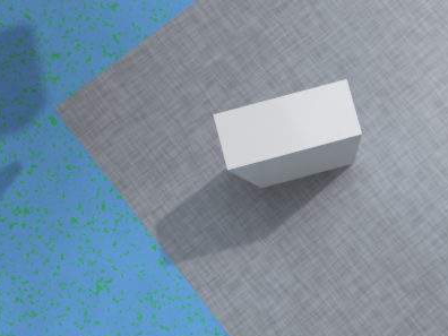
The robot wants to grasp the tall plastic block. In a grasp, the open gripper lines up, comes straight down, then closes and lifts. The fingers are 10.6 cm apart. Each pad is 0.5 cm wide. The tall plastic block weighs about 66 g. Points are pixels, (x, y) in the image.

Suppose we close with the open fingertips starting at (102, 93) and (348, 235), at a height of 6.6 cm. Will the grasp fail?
Yes.
